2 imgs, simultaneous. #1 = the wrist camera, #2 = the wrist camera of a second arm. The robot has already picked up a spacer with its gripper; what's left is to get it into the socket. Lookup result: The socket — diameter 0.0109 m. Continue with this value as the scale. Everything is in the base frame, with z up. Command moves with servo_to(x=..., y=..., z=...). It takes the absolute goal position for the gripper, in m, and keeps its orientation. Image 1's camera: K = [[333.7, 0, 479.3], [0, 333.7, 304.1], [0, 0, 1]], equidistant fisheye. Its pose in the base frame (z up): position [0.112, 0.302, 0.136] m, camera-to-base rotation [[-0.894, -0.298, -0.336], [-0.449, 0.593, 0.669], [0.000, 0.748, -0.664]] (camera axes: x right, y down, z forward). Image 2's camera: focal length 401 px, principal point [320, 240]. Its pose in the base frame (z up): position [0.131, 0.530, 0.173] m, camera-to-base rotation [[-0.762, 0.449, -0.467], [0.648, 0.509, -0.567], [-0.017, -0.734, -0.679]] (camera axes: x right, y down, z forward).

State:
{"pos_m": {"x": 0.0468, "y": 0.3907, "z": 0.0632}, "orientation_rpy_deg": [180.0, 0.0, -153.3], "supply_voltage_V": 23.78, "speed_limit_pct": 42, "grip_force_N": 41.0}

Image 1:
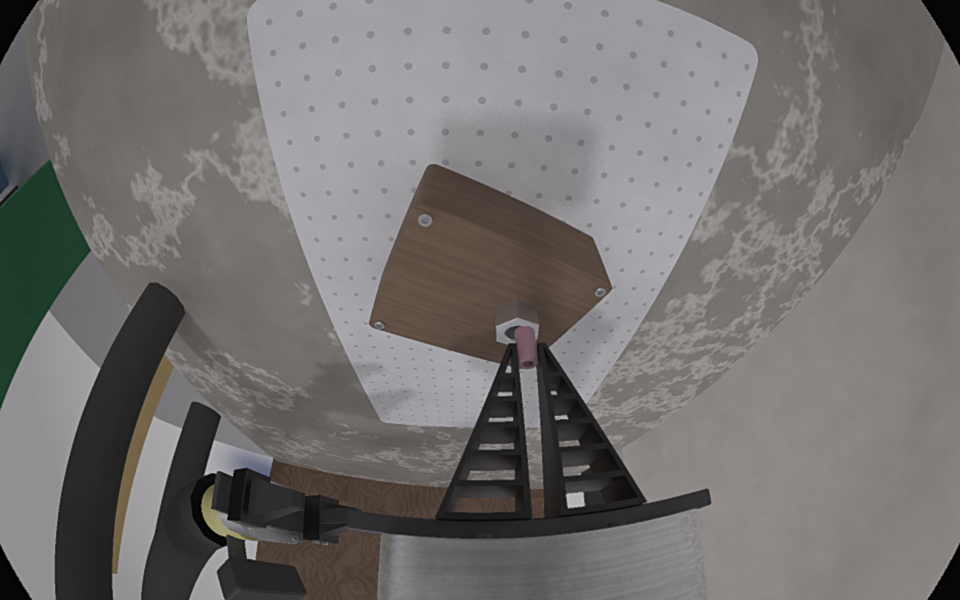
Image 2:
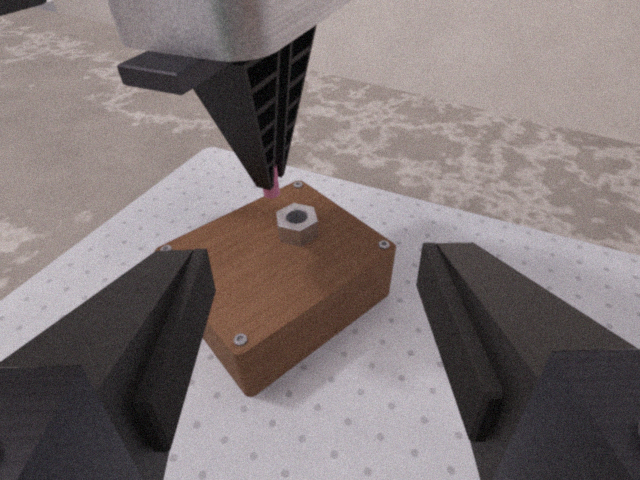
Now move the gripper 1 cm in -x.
servo_to(x=0.0368, y=0.3907, z=0.0632)
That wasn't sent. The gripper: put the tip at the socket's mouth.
servo_to(x=0.0418, y=0.4033, z=0.0539)
